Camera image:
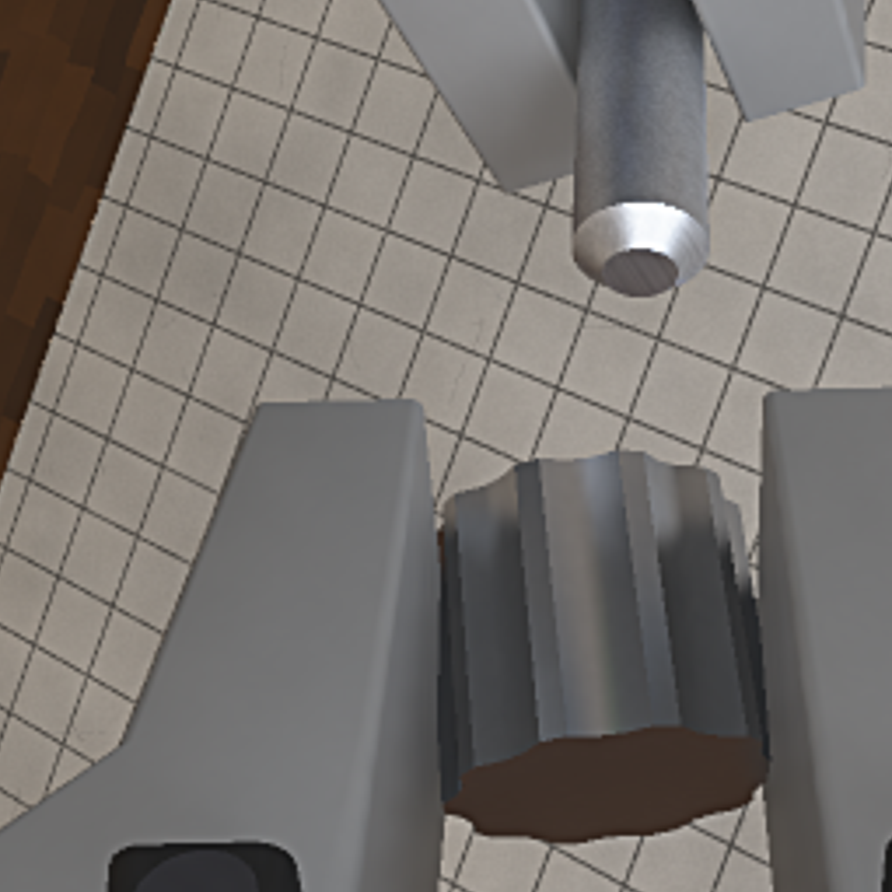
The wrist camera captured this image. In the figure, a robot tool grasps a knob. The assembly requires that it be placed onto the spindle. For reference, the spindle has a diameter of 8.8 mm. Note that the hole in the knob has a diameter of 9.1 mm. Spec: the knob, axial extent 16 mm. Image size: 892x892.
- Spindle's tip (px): (640, 273)
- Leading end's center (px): (583, 528)
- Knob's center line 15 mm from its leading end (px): (612, 775)
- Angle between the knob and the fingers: 24°
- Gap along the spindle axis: 16.2 mm
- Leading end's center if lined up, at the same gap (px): (638, 492)
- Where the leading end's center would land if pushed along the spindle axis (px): (590, 312)
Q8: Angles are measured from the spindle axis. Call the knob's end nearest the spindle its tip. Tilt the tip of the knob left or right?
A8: Right
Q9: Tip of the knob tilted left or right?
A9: Left
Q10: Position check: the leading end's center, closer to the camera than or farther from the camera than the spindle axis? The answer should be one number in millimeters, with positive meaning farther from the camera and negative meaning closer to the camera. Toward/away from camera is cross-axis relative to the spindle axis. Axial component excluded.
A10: 4.0
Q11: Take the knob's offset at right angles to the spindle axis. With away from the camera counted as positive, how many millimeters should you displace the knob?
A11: -4.0 mm
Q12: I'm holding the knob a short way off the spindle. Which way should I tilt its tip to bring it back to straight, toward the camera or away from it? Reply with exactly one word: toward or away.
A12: away
